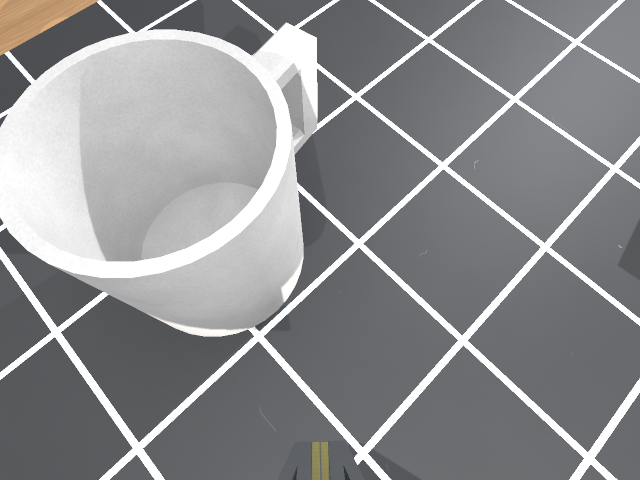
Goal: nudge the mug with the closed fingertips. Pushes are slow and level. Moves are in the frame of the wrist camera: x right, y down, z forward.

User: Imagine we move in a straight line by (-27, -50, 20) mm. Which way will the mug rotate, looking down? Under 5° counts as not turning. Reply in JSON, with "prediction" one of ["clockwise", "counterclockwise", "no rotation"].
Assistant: {"prediction": "no rotation"}

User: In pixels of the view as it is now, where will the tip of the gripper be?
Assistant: (235, 257)

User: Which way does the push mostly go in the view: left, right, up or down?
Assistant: up

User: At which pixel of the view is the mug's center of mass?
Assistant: (210, 204)

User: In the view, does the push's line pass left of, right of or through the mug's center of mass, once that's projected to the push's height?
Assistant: Through it
